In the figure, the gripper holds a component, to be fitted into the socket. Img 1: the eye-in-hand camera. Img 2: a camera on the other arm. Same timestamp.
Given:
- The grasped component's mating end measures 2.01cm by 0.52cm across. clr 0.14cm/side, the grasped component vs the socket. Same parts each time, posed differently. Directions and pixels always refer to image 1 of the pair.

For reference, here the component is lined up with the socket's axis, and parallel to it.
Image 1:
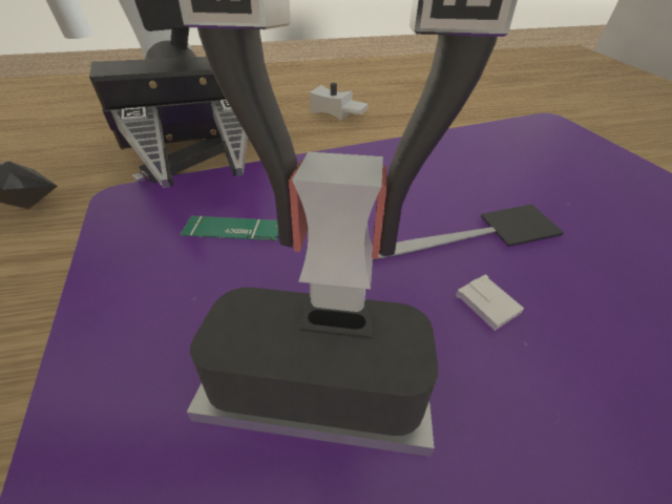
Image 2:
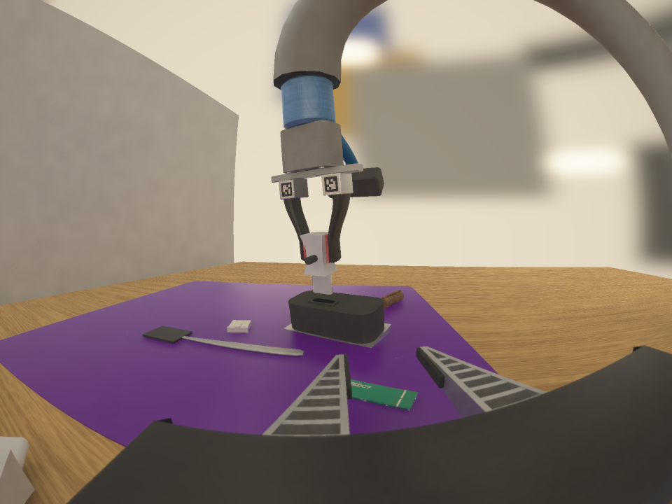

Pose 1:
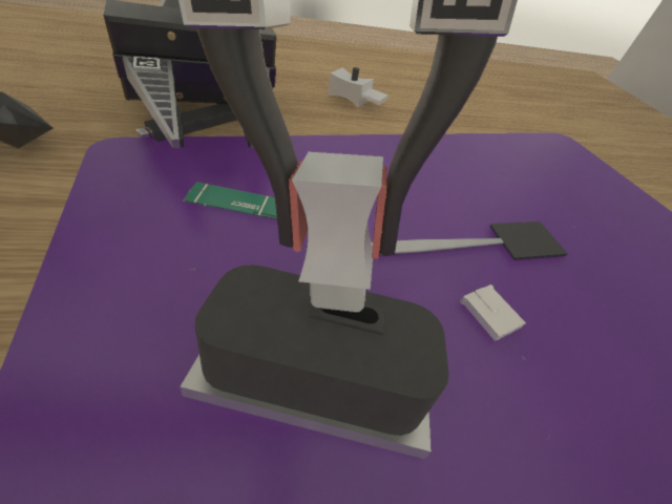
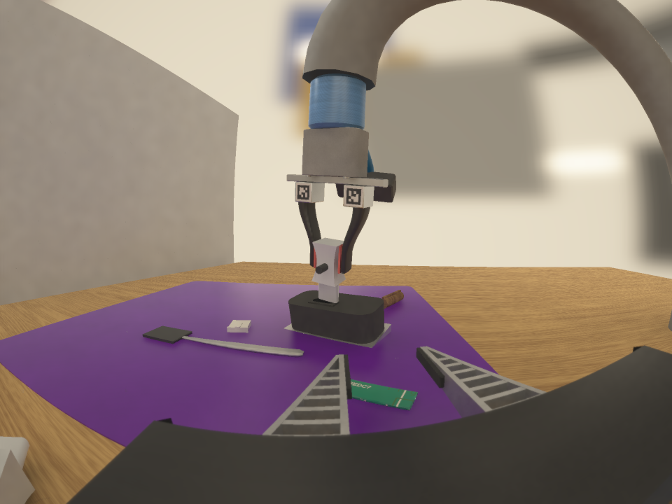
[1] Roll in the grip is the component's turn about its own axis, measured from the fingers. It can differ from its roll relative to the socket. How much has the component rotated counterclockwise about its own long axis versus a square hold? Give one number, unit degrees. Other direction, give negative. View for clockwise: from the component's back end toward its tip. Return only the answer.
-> 0
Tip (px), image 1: (337, 304)
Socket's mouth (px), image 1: (349, 310)
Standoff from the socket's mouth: 1.6 mm

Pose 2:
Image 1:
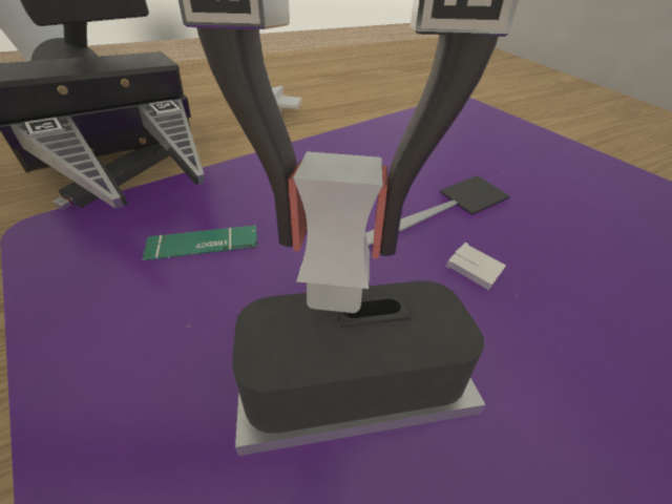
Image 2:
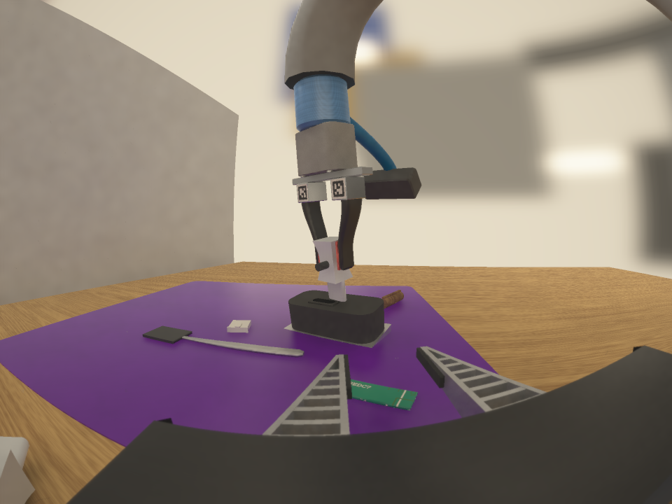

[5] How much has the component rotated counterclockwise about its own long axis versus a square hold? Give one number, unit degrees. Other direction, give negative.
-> 2

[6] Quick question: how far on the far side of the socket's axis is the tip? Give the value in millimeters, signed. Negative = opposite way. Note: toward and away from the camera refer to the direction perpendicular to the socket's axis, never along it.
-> -3.8
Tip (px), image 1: (333, 306)
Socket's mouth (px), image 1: (372, 308)
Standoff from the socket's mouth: 3.5 mm

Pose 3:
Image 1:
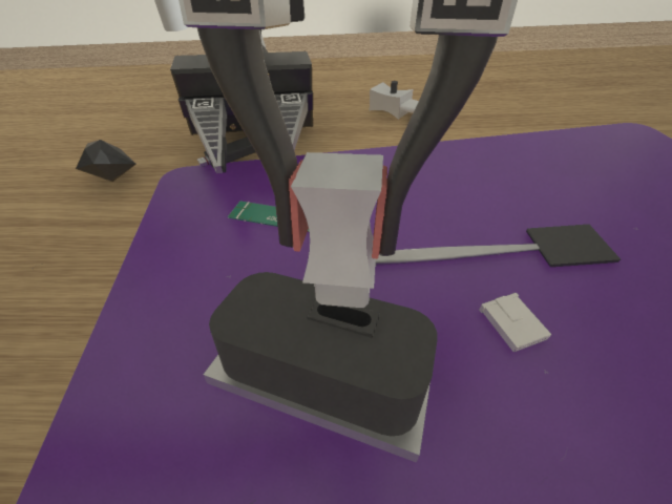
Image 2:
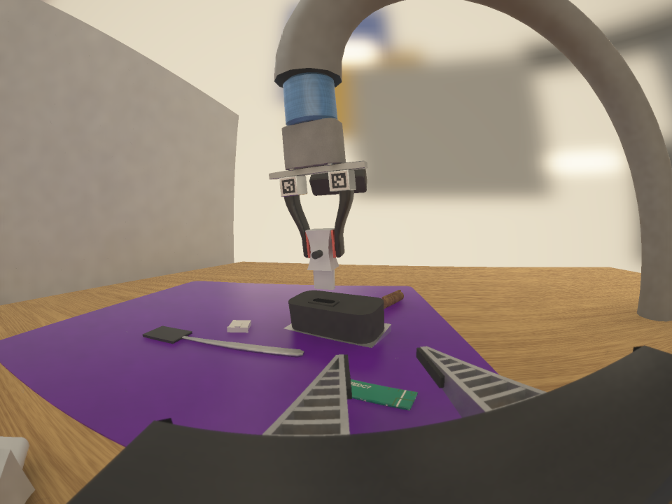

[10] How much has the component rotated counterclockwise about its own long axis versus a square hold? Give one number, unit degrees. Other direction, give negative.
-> 0

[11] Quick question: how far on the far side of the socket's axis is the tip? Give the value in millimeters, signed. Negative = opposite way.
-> -3.2
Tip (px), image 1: (342, 301)
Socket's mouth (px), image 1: (343, 314)
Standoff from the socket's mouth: 10.9 mm

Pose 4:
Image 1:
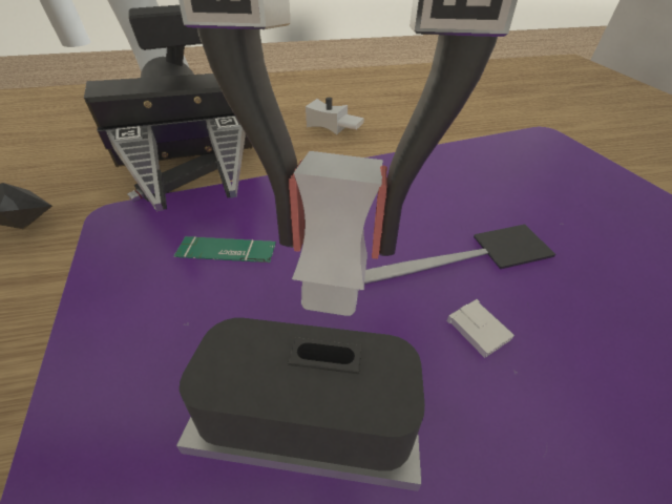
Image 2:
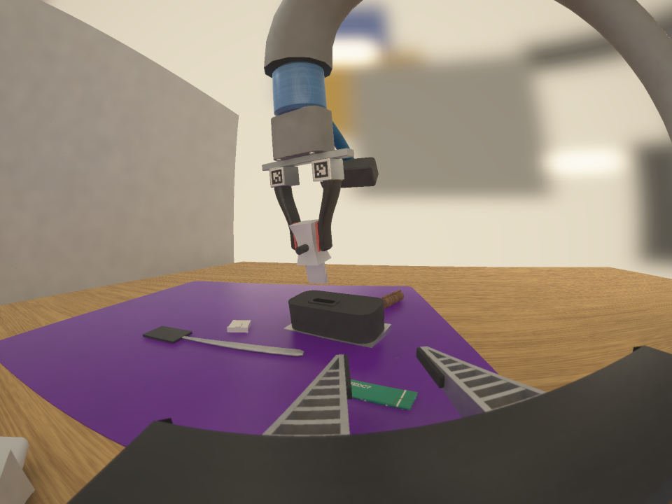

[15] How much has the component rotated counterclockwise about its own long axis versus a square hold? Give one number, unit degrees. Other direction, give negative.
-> 0

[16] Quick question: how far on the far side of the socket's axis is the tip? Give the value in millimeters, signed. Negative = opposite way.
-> 5.5
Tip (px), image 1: (328, 308)
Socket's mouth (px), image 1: (325, 353)
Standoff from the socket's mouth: 19.5 mm

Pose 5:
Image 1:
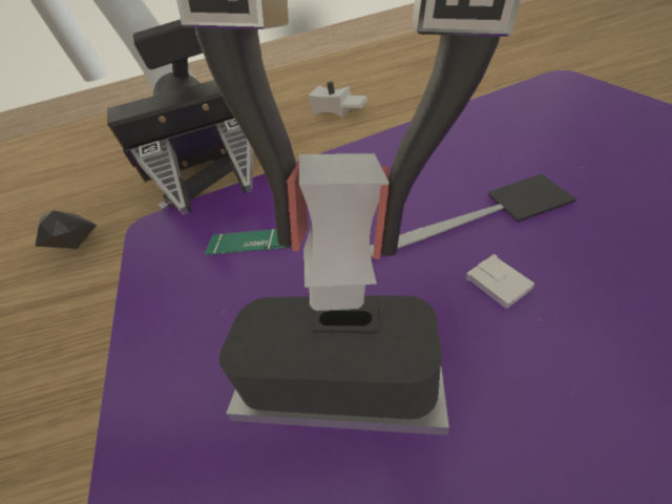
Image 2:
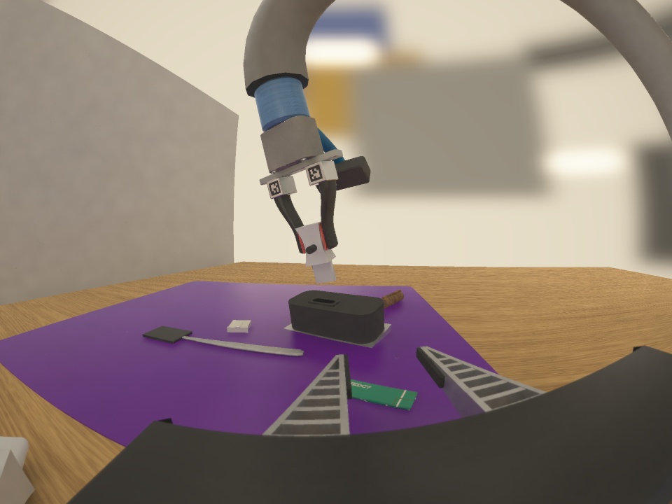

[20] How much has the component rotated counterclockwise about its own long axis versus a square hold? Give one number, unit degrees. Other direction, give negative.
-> 13

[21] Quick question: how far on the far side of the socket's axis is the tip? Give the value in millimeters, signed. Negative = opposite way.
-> -6.8
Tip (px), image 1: (336, 304)
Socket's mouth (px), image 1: (345, 318)
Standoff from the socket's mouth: 16.5 mm
